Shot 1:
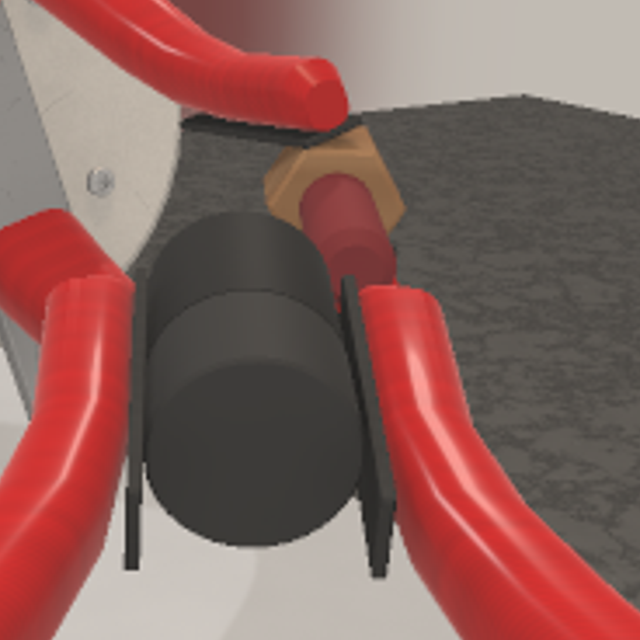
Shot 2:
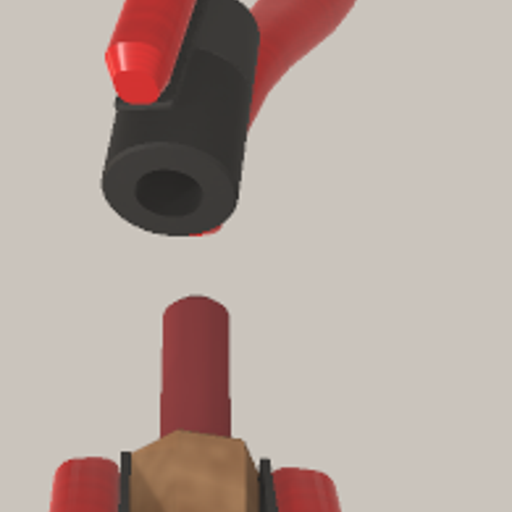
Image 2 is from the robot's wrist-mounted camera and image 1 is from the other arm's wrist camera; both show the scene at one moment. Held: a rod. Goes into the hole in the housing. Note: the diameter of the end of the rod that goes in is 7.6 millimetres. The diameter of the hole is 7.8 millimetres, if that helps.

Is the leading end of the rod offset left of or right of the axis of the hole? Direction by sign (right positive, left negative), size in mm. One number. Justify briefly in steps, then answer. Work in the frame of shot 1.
Tip at (355, 272), hole at (238, 293)
Gap along the axis ≈ 8.1 mm
Pushed straight in, it lands at (365, 312)
Its miss has a component of 121.6 px right
Scale that way ≈ 11.86 px/mm
Offset = 121.6 / 11.86 = 10.3 mm
Answer: 10.3
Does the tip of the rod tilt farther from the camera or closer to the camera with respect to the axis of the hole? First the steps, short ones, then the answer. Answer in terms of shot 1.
Tip at (355, 272)
30 mm back along its center line: (329, 182)
If it were straight, that would be at (325, 152)
The difference has a component of 29.3 px farther from the camera
At about 8.66 px/mm, that's 29.3 / 8.66 = 3.4 mm
Its tail end leans asin(3.4 / 30) = 7° that way, so its tip points closer to the camera
Answer: Closer
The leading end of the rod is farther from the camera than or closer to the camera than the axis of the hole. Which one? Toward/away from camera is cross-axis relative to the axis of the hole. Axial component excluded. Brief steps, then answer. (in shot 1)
Shot 1: tip at (355, 272), hole at (238, 293)
Shot 2: tip at (196, 308), hole at (168, 193)
Let g be the gap along the axis, d the offset away from shot 1's camera, and s the offset to the right in shot 1
s ≈ 10.3 mm
In shot 1 it looks 0.9 mm out along the axis: 0.44 g - 0.89 d + 0.08 s = 0.9
In shot 2 it looks 12.3 mm out along the axis: 0.75 g - 0.1 d + 0.65 s = 12.3
Solving: g = 8.0 mm, d = 3.9 mm
Answer: Farther
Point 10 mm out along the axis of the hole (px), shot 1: (234, 244)
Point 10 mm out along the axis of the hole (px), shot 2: (156, 263)
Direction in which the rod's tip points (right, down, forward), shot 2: [0.06, -0.84, 0.54]
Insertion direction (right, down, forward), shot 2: [0.17, -0.83, 0.52]
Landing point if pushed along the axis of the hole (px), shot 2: (204, 253)
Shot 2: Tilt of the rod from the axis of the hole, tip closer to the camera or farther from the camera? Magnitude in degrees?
1° farther
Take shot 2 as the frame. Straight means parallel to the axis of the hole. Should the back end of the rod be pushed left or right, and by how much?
Left, 6°
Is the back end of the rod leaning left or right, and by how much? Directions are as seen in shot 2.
Right, 6°
